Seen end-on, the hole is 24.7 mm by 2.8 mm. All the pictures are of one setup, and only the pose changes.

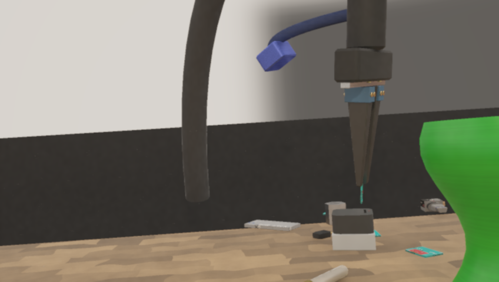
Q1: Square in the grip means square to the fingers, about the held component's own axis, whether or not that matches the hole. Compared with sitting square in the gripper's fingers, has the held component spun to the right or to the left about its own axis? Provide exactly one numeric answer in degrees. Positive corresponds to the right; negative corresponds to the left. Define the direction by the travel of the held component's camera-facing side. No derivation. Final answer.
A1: 20
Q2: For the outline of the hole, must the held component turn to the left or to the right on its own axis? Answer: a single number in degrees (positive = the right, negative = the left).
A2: 2
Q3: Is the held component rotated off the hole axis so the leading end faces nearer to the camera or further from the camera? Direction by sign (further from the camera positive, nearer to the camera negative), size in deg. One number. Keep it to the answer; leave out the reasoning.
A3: 8
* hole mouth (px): [365, 211]

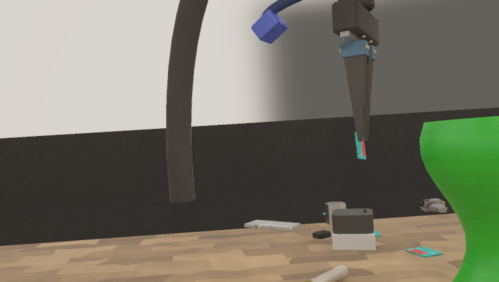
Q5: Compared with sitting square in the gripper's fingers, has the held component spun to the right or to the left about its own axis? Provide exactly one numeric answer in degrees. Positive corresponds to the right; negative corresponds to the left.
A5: -4
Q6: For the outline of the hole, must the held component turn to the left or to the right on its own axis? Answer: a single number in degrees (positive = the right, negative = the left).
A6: 20
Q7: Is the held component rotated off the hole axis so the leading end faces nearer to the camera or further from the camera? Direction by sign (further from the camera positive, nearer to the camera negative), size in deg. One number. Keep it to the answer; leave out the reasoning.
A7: -8
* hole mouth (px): [365, 211]

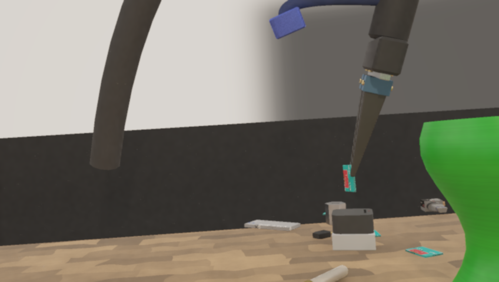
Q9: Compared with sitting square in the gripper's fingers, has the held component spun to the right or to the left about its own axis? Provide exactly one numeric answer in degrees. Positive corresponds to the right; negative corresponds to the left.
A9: 25
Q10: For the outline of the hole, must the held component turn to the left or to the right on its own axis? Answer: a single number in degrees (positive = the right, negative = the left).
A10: -29
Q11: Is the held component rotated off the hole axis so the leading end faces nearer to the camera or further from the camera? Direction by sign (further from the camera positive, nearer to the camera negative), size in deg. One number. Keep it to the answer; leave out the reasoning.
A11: -3
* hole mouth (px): [365, 211]

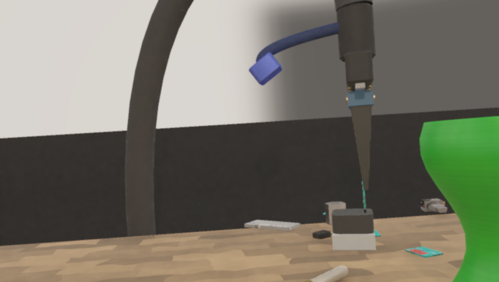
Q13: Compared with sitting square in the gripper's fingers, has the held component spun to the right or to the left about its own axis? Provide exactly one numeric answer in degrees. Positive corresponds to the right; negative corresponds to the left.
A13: 0
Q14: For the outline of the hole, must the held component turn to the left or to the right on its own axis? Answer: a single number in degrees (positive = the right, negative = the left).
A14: 0
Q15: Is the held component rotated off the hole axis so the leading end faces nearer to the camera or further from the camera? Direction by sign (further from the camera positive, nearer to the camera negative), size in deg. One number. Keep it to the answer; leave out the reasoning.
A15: 0
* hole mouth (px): [365, 211]

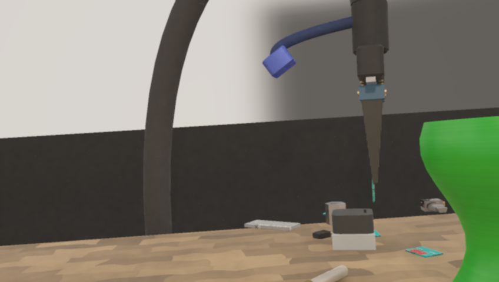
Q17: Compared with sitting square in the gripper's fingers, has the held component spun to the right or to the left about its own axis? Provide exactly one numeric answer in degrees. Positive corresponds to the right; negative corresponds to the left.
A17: 0
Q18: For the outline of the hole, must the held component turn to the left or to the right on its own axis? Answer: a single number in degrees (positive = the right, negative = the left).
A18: 4
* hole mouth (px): [365, 211]

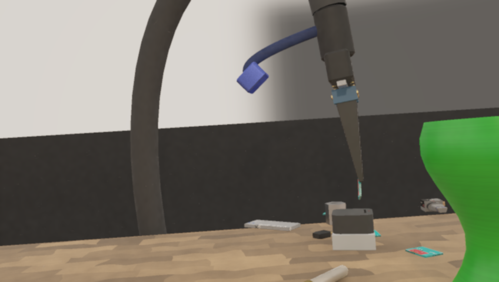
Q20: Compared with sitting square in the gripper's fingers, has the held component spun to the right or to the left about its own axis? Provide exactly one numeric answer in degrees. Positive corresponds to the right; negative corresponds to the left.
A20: 5
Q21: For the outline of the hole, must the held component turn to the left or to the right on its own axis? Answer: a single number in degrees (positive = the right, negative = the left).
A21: -4
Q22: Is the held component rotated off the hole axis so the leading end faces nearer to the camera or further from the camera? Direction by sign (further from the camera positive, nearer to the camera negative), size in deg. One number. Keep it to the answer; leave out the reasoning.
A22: -19
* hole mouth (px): [365, 211]

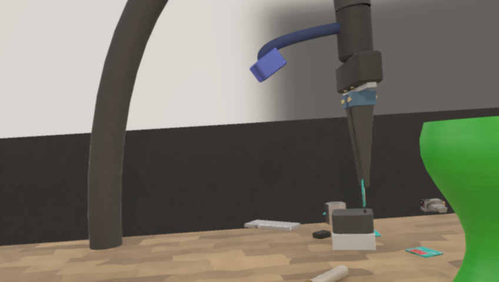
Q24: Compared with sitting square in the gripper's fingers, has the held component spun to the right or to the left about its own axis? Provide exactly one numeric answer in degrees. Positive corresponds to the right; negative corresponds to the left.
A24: -18
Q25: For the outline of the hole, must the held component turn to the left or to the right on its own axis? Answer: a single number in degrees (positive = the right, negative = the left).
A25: 3
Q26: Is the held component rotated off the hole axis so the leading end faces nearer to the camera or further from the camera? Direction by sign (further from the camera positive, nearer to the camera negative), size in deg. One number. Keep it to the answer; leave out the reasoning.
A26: 0
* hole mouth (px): [365, 211]

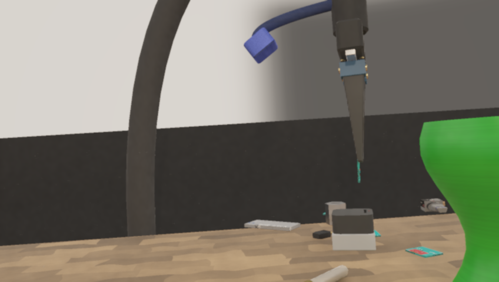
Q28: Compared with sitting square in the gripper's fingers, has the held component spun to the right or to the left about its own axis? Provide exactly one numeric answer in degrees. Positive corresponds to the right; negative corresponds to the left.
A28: 2
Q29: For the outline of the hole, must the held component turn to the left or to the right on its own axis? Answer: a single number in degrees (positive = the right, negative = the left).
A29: 1
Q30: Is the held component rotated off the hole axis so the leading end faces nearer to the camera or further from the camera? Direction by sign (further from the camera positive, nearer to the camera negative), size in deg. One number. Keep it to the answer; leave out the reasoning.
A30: 10
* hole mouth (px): [365, 211]
